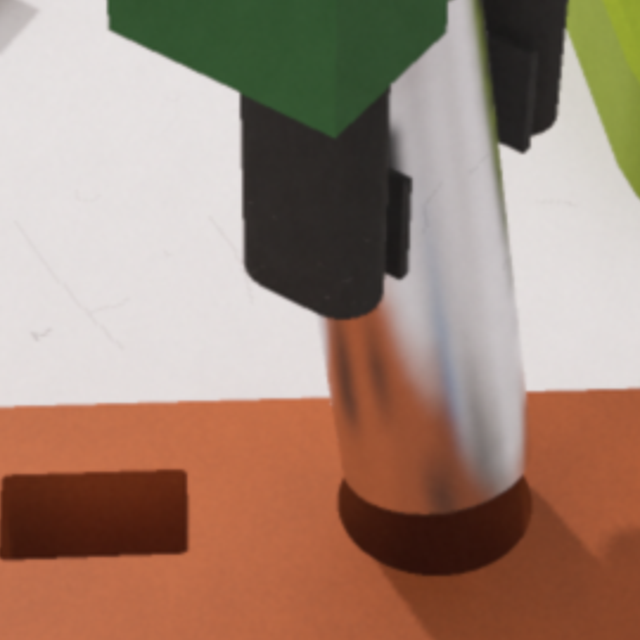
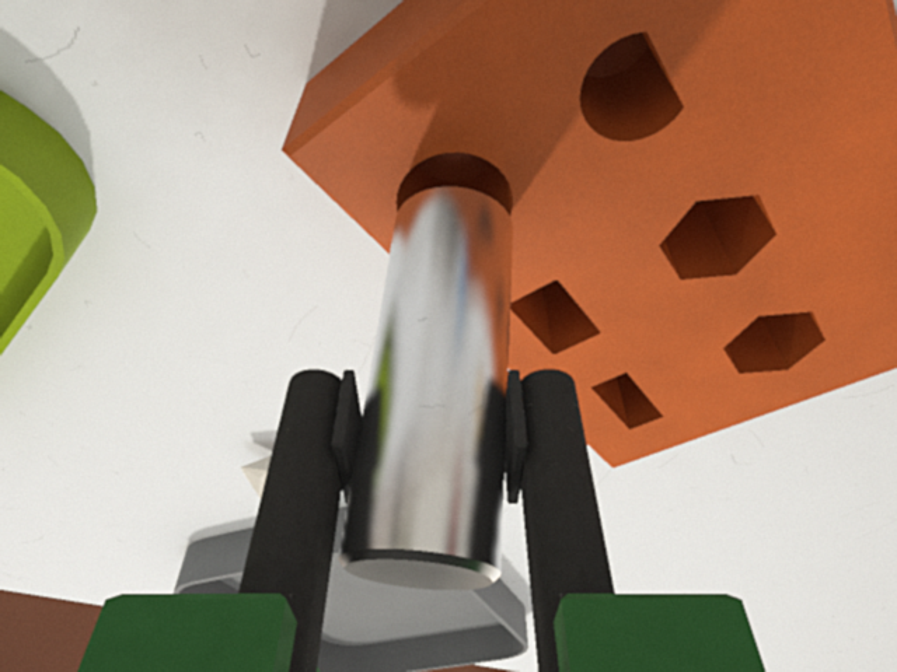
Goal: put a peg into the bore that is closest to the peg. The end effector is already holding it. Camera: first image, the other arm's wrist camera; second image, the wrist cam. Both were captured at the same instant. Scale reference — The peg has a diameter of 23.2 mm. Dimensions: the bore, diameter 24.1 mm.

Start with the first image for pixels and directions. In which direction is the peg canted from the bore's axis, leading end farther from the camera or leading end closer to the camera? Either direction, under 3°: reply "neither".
closer

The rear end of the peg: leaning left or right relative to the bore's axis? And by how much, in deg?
left, 8°

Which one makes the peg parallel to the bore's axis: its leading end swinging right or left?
left
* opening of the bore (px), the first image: (435, 502)
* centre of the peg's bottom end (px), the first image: (438, 462)
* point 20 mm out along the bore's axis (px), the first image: (439, 388)
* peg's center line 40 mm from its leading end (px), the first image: (398, 176)
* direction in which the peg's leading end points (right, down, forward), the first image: [0.06, 0.77, 0.63]
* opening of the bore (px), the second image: (454, 205)
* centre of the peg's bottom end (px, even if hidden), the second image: (454, 225)
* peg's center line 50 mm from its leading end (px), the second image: (429, 469)
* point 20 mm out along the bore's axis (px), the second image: (455, 267)
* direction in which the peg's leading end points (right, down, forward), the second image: [0.08, -0.85, 0.52]
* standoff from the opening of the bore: 7.3 mm
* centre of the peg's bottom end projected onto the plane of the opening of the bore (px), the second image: (454, 204)
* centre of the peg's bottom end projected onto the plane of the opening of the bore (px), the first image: (436, 502)

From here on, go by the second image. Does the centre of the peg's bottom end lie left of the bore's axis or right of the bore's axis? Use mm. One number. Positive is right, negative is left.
-0.1
